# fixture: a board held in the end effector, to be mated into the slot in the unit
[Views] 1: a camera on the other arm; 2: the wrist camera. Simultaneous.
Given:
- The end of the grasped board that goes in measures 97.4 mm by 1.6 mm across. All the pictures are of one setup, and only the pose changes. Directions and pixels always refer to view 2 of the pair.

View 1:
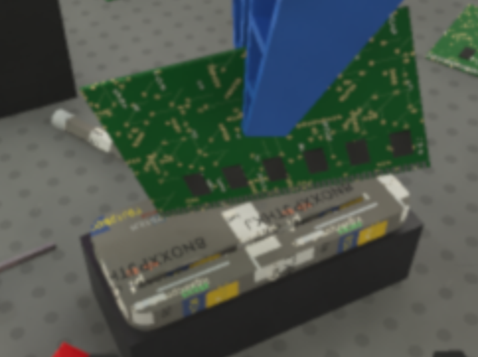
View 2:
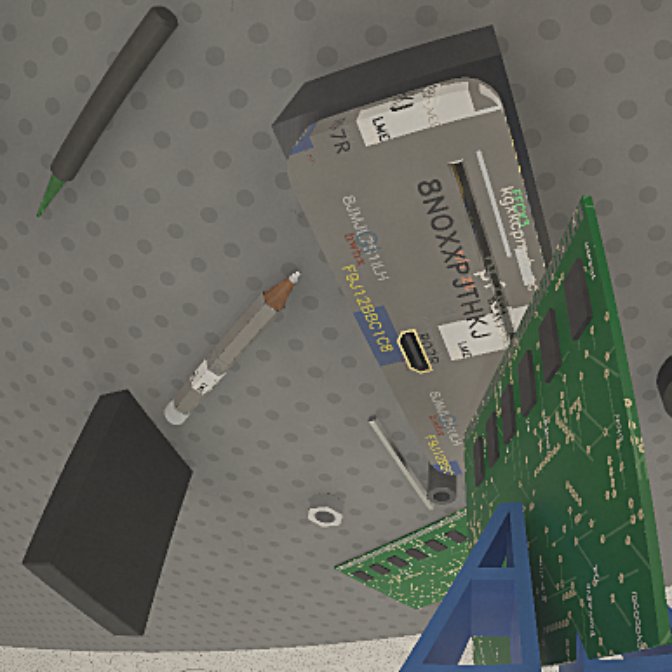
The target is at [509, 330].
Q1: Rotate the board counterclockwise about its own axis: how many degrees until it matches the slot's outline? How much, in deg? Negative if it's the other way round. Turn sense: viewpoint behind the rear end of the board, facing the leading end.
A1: 27.2
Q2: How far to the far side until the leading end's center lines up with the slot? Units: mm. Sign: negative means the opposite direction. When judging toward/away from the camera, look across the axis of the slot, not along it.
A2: 12.1
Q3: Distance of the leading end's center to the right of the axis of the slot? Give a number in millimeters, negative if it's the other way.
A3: -0.3
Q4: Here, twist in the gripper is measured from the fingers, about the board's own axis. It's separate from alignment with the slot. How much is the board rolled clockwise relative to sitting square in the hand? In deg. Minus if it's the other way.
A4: 11.9
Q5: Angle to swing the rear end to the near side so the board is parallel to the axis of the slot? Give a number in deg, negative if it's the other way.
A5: 17.9
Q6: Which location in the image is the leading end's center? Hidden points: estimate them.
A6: [510, 348]
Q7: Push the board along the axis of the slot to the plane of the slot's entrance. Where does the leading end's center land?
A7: [504, 293]

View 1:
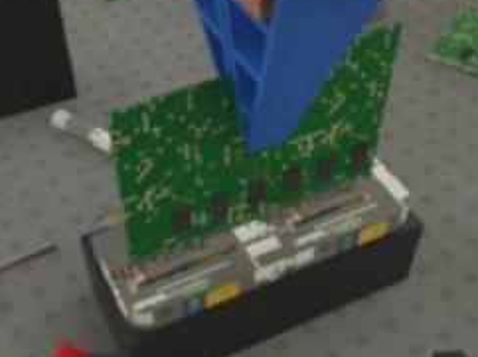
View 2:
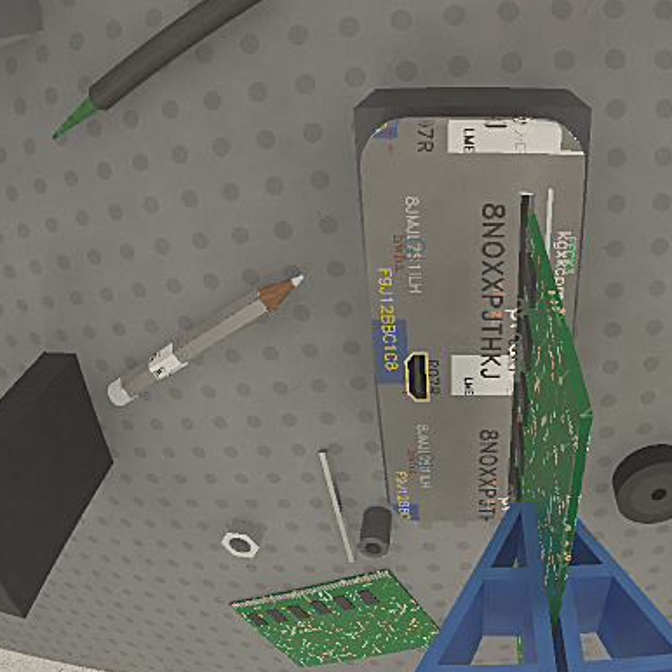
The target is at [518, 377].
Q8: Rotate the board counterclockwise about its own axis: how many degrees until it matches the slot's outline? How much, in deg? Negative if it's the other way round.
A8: 0.0
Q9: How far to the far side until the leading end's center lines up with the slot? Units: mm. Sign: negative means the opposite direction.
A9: 0.0
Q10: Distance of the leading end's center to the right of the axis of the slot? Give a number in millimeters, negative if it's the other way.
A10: 0.0
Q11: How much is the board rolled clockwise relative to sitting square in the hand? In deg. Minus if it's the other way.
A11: 0.0
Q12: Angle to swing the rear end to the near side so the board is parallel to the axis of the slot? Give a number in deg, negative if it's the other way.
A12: 0.0
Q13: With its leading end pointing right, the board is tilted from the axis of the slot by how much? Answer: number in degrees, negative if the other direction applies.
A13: 0.0
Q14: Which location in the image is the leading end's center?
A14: [521, 403]
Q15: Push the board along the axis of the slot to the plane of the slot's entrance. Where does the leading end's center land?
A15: [518, 377]

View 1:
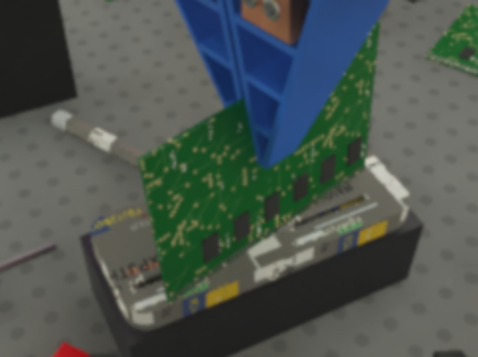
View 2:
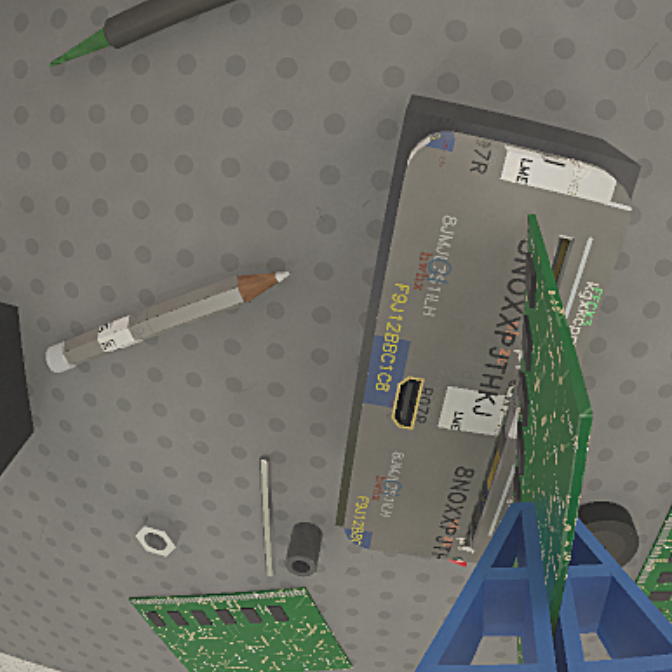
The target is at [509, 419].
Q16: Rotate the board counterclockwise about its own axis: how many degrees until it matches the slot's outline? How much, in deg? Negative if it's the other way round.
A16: -13.0
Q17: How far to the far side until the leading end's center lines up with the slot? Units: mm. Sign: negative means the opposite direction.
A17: 5.6
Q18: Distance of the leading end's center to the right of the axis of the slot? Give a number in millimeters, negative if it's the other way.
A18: 3.7
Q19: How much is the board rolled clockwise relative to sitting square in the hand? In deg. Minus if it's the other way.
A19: 0.0
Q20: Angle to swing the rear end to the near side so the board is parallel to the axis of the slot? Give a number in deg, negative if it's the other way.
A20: 1.5
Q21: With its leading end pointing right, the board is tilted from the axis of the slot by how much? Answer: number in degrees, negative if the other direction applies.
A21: 3.3
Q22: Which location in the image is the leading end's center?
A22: [521, 403]
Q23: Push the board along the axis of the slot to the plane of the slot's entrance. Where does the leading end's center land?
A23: [520, 398]

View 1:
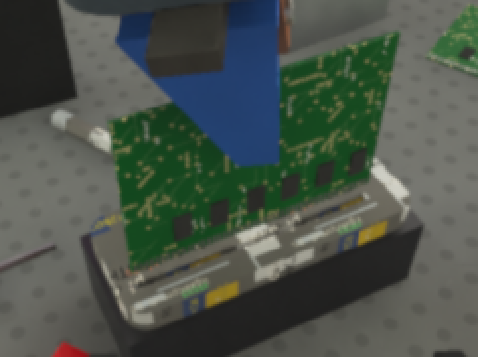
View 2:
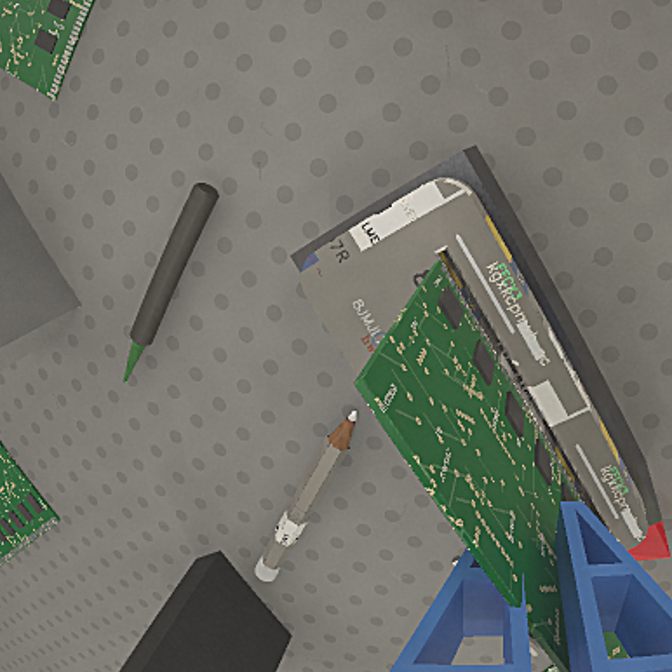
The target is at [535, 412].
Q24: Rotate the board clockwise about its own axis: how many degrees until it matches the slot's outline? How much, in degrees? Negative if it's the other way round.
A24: 0.0
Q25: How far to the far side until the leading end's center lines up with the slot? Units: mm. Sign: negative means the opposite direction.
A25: -0.2
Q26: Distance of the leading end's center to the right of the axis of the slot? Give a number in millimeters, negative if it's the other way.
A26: 0.1
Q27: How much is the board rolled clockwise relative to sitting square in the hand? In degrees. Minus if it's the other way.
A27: -30.0
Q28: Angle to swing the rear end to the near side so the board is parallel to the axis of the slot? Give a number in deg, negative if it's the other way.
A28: -0.1
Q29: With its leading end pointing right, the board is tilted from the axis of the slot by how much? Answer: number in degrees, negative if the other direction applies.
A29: -0.1
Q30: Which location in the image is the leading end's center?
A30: [536, 427]
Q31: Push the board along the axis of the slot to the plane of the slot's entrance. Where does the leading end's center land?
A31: [536, 413]

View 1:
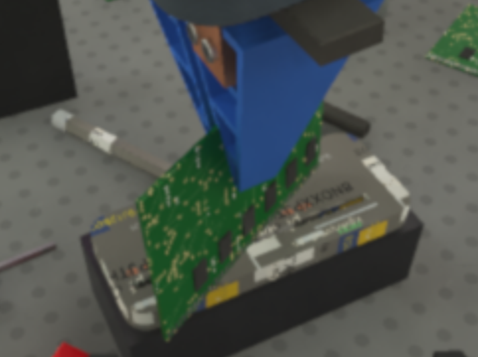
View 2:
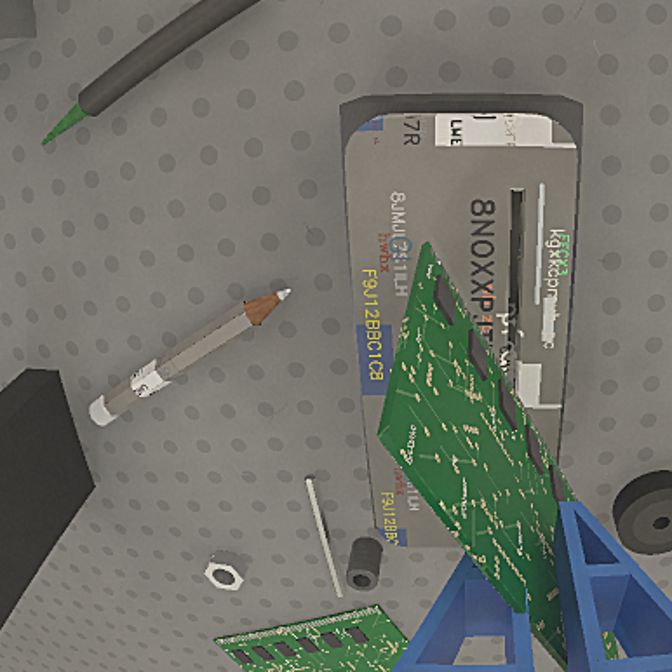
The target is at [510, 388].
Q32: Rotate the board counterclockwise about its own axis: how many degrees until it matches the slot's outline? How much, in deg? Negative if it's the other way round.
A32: -27.8
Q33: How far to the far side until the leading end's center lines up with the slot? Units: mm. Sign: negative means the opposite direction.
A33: -5.0
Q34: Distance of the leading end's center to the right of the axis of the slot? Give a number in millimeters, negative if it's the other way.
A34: 2.1
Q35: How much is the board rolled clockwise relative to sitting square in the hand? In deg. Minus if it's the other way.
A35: -27.8
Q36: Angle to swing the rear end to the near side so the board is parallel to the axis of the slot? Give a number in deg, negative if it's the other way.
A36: 2.2
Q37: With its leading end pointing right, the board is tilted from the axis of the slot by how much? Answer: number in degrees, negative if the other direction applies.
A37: 1.1
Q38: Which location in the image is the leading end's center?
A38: [522, 408]
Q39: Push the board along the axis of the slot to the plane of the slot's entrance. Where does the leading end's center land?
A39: [521, 404]
